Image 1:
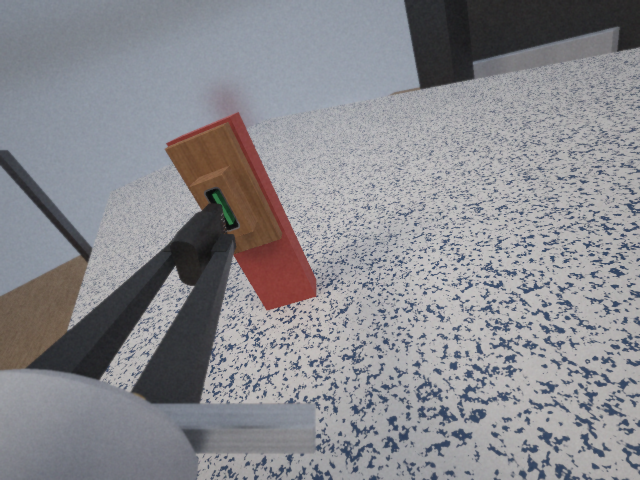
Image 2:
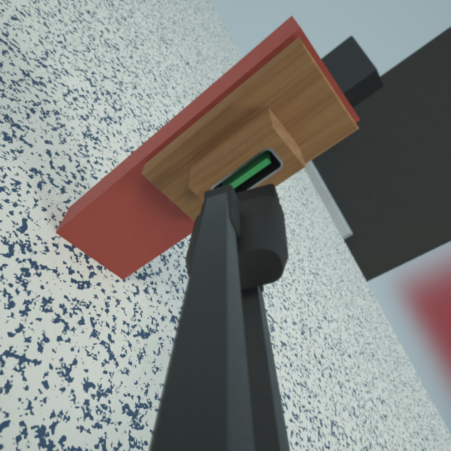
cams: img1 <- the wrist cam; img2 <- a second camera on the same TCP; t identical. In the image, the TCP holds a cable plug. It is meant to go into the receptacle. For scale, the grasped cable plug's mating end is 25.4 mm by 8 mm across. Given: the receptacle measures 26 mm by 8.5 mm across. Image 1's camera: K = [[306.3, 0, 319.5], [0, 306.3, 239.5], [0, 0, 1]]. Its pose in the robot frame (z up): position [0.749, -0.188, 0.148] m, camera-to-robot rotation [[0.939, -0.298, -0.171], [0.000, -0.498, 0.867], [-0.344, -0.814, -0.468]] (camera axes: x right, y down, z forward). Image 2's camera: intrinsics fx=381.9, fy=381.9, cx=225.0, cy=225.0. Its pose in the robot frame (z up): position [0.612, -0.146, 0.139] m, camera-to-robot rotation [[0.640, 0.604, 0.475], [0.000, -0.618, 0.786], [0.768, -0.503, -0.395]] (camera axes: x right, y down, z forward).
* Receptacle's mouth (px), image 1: [222, 210]
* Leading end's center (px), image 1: [218, 224]
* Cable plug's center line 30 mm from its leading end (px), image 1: [194, 256]
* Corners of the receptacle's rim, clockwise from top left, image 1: [204, 192], [217, 187], [239, 226], [226, 231]
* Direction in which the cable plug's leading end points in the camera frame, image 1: [0.10, -0.53, 0.84]
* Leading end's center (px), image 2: [240, 202]
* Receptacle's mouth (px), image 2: [246, 177]
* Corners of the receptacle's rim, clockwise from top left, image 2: [211, 189], [268, 148], [282, 165], [225, 204]
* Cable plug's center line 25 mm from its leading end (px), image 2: [237, 246]
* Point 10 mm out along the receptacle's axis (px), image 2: [247, 193]
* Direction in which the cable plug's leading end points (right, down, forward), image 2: [0.07, -0.55, 0.83]
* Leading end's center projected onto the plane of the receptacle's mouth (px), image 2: [239, 182]
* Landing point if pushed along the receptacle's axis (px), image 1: [225, 214]
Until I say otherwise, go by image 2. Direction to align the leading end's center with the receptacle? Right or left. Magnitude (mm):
Right, 3 mm
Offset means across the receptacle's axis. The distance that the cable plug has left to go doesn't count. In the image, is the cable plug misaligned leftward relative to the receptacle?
Yes
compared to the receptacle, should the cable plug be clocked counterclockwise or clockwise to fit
counterclockwise
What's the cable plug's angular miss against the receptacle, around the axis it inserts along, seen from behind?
20 degrees clockwise
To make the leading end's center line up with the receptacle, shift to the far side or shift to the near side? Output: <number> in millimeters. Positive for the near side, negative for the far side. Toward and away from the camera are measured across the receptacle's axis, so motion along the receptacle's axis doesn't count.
2
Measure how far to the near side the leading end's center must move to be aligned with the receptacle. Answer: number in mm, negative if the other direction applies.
2
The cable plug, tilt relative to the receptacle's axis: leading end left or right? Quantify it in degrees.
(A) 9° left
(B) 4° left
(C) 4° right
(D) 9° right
C
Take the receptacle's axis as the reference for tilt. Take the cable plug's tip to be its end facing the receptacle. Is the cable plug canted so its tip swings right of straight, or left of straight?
Right
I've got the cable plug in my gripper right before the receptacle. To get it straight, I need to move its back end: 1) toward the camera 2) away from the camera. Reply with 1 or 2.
2
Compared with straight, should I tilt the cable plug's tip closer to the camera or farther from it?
Closer to the camera.
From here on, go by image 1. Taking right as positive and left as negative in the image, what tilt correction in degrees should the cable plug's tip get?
-6°
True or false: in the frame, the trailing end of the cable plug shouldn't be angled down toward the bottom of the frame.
True
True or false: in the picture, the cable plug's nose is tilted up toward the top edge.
True
